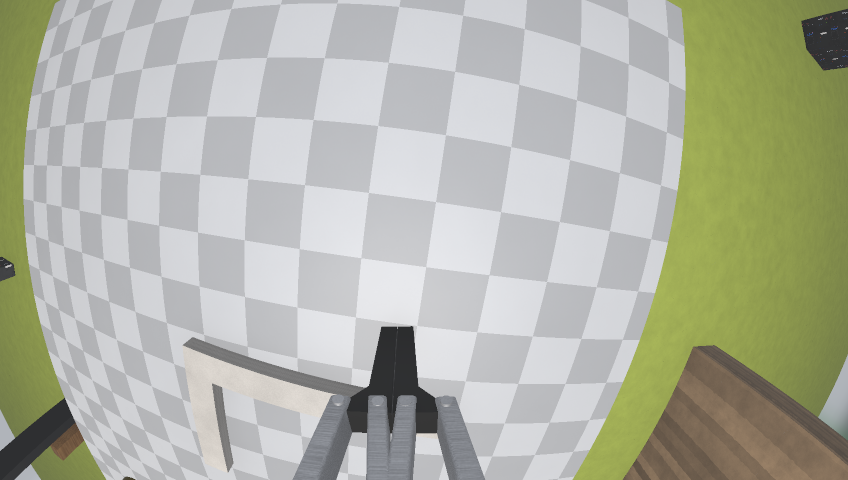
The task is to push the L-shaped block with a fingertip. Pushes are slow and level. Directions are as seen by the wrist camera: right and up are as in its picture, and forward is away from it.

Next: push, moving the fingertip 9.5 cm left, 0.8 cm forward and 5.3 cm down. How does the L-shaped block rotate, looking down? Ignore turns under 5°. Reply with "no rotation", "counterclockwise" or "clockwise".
no rotation

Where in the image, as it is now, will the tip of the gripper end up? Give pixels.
[249, 403]
